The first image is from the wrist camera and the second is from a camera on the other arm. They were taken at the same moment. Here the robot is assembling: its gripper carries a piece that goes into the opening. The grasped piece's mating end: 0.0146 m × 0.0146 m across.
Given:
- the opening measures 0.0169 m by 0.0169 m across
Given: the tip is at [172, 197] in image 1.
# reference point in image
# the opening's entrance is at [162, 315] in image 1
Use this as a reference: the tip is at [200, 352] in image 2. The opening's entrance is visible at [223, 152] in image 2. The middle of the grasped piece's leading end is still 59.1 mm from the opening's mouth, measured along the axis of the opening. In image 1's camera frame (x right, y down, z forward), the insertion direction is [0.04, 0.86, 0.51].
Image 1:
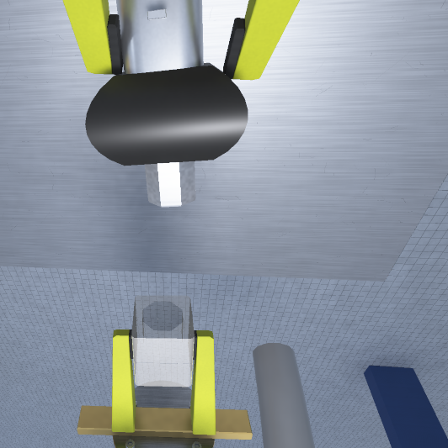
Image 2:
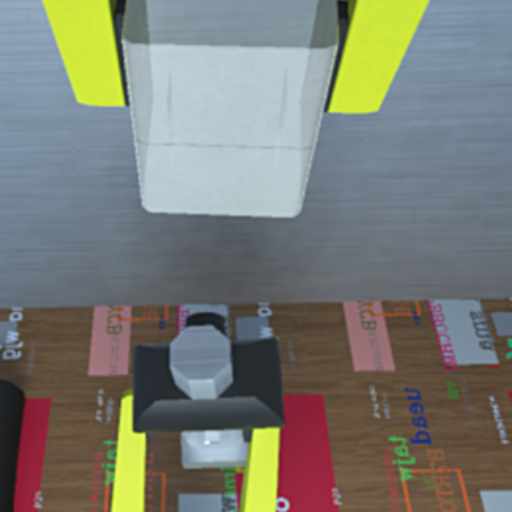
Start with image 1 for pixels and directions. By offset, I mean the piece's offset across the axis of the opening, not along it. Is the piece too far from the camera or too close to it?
Too close to the camera, by 8.0 mm.
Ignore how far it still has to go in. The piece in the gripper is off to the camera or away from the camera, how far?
To the camera, 8.0 mm.
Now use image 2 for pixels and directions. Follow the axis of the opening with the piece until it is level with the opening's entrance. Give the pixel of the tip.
[201, 191]
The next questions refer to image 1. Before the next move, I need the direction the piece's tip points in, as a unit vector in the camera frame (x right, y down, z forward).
[0.11, 0.89, 0.44]
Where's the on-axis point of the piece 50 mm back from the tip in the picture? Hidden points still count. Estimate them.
[159, 16]
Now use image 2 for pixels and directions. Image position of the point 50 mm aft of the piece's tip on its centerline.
[211, 411]
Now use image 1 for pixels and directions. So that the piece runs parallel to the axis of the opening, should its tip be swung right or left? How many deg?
left, 4°
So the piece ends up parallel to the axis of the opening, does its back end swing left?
no
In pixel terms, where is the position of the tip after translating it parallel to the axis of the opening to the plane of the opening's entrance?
[170, 329]
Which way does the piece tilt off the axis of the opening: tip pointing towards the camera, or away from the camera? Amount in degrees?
towards, 4°
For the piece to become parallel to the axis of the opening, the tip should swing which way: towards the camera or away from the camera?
away
